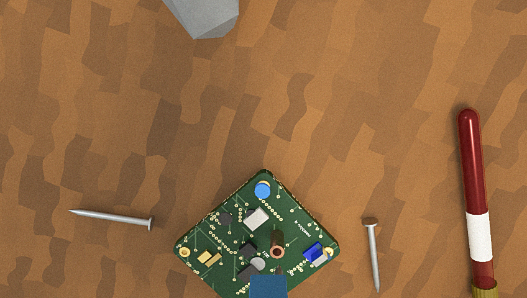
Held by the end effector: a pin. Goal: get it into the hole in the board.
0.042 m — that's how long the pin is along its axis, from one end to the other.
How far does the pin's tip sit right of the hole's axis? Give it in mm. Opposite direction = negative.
+1.1
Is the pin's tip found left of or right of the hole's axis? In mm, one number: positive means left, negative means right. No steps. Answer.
-1.1
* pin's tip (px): (279, 265)
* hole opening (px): (277, 252)
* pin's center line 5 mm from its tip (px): (278, 271)
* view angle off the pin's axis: 32°
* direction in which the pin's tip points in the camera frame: [0.09, -0.28, 0.95]
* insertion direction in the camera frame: [0.04, -0.30, 0.95]
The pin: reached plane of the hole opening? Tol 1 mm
no
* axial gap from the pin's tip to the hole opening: 10.6 mm
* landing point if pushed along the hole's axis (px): (279, 251)
